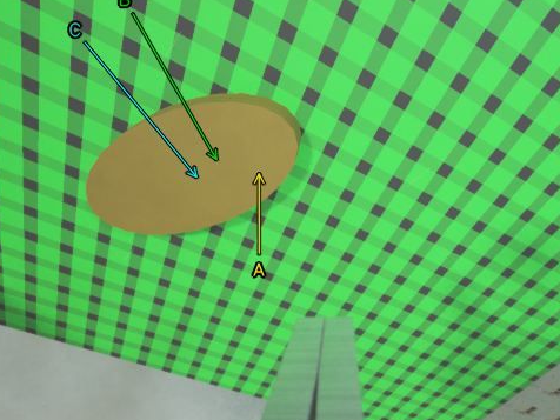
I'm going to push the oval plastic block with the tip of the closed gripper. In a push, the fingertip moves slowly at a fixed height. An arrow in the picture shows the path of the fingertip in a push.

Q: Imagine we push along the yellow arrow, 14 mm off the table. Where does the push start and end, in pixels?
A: From (259, 253) to (259, 173)

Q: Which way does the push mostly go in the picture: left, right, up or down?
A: up

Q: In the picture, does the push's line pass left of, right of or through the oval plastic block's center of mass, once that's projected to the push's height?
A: Right of it

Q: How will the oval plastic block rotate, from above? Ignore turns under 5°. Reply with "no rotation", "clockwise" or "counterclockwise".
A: counterclockwise
